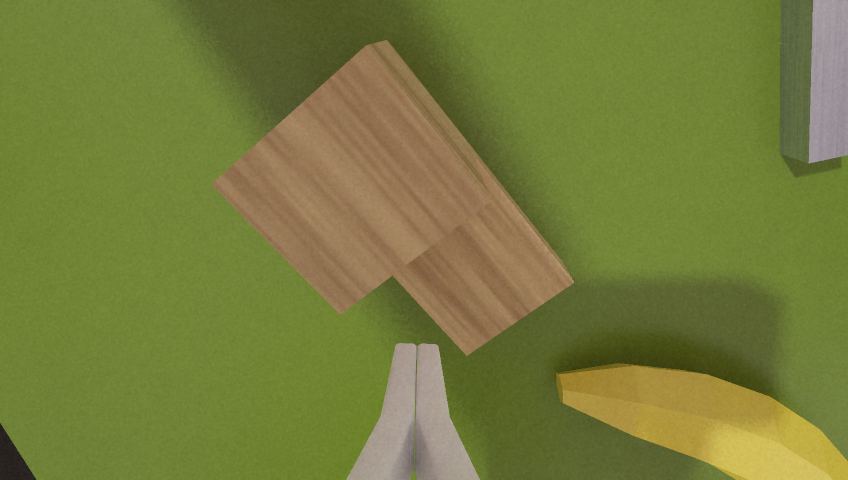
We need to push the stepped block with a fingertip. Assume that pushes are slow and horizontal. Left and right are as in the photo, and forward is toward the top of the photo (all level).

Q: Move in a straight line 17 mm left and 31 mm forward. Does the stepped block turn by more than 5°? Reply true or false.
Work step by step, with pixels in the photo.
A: The push goes from (416, 374) to (342, 261).
In the photo, it goes mostly up.
The center of mass is at (397, 187). Projected to the push's height, it's at (391, 226).
The push's line passes left of the center of mass.
Pushing up, left of the center of mass, turns it clockwise.
Answer: true

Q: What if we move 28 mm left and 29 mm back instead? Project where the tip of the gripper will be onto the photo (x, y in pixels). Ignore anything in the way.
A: (311, 464)

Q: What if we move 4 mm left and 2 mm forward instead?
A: (401, 366)

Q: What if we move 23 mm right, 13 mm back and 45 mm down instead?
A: (486, 326)

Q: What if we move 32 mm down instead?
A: (417, 312)

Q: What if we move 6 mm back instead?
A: (416, 394)

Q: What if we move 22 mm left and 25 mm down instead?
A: (341, 322)

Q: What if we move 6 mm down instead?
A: (416, 360)
